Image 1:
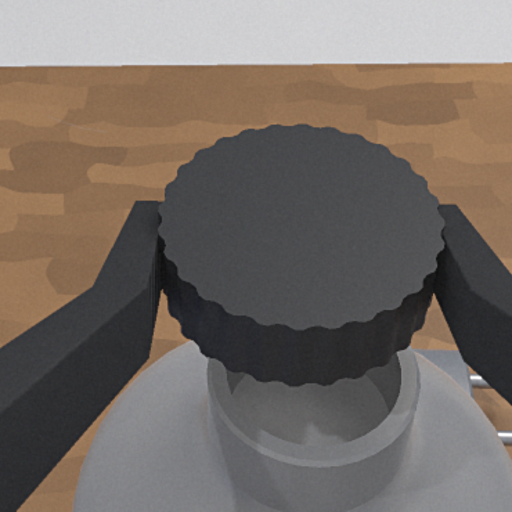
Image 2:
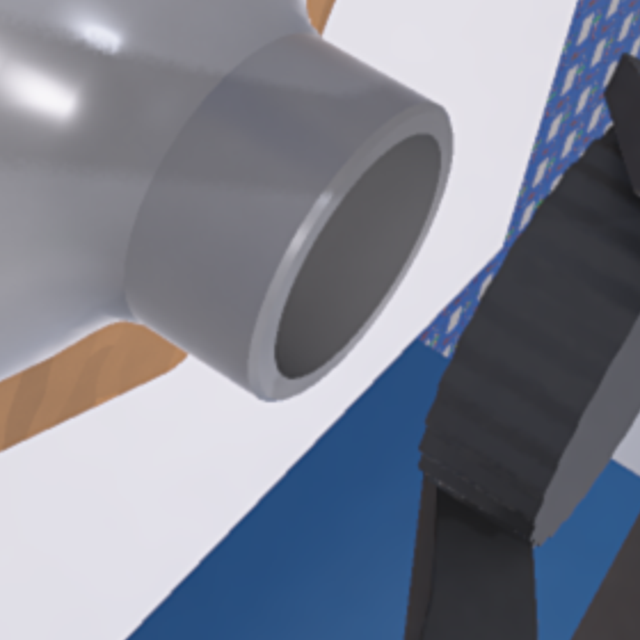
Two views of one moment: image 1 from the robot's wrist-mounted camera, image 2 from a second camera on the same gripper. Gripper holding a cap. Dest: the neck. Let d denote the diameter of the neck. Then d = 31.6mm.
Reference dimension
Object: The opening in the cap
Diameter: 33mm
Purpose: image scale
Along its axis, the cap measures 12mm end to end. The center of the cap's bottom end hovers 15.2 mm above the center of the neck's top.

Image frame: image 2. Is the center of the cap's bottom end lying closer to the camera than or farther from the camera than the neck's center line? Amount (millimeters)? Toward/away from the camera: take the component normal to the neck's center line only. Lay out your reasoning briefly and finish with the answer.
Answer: Image 2: leading end at (535, 299), neck at (362, 257)
Image 1: leading end at (296, 273), neck at (313, 368)
Let g be the gap along the axis, d the offset away from image 2's camera, and s the offset downward in image 2
s ≈ -4.8 mm
In image 2 it looks 15.6 mm out along the axis: 0.95 g + 0.32 d + 0.01 s = 15.6
In image 1 it looks 12.8 mm out along the axis: 0.58 g + 0.79 d - 0.19 s = 12.8
Solving: g = 15.1 mm, d = 3.9 mm
Answer: Farther, 3.9 mm
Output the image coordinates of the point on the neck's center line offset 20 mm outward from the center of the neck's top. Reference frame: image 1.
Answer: (323, 279)
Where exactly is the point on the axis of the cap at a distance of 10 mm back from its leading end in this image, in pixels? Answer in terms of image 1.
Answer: (300, 224)
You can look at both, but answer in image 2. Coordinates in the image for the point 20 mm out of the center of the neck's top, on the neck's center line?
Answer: (546, 368)
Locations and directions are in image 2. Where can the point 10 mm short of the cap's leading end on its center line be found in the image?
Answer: (628, 355)
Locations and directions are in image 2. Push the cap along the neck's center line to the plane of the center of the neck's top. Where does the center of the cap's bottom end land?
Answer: (399, 219)
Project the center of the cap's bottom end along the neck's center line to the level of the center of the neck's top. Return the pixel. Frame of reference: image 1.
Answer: (291, 339)
